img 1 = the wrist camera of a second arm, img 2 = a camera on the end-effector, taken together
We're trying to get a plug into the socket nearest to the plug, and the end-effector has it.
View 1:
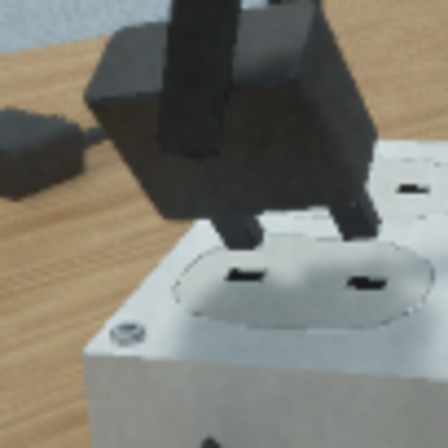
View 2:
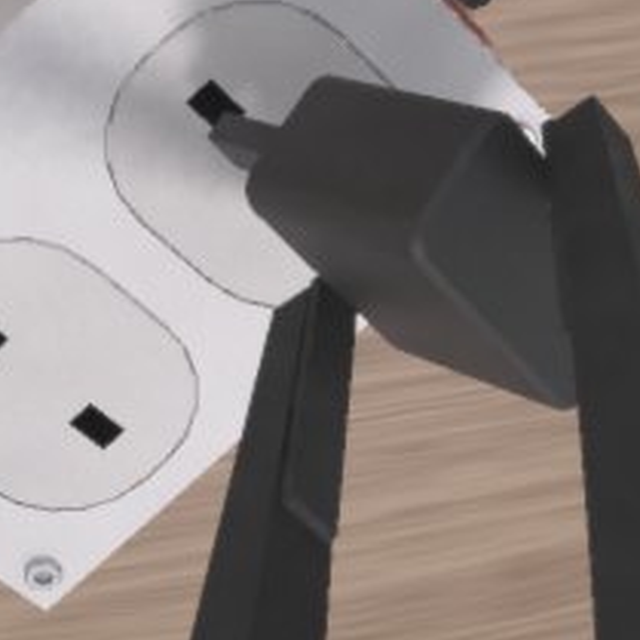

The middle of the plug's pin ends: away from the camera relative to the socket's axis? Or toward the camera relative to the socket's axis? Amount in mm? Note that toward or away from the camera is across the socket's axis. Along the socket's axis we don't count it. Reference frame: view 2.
0.4 mm away
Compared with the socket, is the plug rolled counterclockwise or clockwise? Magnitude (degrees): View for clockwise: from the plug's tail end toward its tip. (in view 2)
2° clockwise
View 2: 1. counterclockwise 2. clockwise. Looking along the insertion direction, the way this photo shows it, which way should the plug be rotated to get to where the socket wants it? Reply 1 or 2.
1
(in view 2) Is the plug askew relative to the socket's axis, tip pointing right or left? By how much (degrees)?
29° left
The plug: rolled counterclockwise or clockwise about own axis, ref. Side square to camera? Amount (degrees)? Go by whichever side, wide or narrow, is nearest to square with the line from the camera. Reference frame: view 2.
22° clockwise
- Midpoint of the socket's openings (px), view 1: (305, 279)
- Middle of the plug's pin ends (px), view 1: (305, 237)
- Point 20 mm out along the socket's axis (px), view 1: (301, 174)
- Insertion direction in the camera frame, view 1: [-0.01, 0.94, 0.33]
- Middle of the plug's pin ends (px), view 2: (278, 190)
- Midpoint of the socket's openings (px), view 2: (273, 161)
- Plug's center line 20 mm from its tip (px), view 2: (383, 223)
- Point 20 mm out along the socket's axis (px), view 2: (303, 228)
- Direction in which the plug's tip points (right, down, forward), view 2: [-0.69, -0.12, 0.71]
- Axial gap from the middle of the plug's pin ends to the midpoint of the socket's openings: 7.6 mm
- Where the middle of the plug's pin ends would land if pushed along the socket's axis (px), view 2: (268, 166)
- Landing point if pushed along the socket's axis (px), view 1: (306, 276)
